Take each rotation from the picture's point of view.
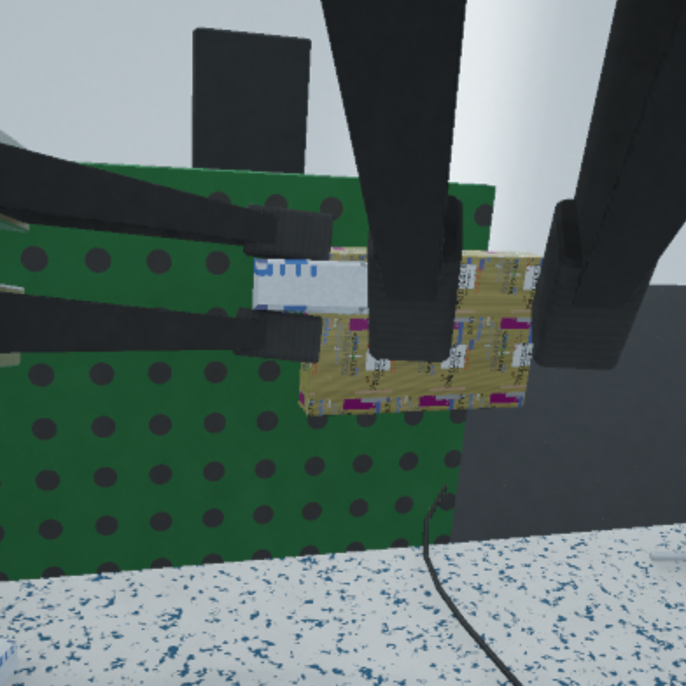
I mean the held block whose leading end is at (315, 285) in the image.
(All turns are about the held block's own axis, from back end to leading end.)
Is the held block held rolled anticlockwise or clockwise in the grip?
Anticlockwise
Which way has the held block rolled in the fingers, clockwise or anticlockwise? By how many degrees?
Anticlockwise, 5°
